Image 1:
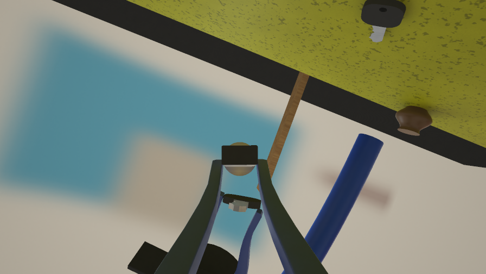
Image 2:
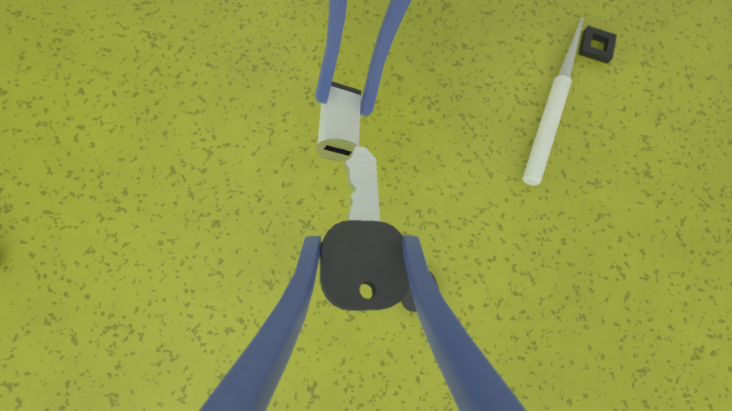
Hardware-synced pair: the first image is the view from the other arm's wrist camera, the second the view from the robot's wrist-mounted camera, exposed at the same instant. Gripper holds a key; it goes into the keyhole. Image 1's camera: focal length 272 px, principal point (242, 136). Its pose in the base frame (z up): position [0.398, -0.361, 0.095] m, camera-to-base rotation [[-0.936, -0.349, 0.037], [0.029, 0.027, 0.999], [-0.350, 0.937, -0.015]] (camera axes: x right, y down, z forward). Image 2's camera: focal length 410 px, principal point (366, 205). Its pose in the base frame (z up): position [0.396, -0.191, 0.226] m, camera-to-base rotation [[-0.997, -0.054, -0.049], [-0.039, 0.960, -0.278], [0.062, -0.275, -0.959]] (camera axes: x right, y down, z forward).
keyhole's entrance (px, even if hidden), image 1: (239, 158)
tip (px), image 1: (236, 208)
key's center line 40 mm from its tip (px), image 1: (243, 199)
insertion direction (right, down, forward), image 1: [0.01, -0.13, -0.99]
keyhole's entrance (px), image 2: (337, 150)
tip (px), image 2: (358, 148)
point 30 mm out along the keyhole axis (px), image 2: (332, 237)
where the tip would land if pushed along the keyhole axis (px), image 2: (360, 113)
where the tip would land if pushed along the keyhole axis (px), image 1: (235, 211)
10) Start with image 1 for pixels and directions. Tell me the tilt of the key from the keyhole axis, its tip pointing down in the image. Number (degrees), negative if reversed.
1
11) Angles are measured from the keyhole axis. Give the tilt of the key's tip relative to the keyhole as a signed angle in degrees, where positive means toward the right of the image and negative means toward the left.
-5°
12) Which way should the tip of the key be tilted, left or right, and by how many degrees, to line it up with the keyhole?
Right, 5 degrees
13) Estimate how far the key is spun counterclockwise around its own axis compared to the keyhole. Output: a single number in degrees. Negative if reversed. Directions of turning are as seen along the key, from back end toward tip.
10
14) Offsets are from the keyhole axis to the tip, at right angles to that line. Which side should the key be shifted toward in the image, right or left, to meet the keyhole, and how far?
Right, 1.5 mm
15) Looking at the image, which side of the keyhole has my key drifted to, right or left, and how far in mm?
Left, 1.5 mm
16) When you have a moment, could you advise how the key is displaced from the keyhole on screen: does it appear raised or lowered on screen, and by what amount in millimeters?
Lowered, 21.9 mm
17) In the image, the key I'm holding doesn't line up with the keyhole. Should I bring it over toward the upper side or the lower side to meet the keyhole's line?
upper
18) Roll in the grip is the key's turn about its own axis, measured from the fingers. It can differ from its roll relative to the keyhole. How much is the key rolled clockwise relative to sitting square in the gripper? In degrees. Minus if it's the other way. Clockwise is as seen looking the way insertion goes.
14
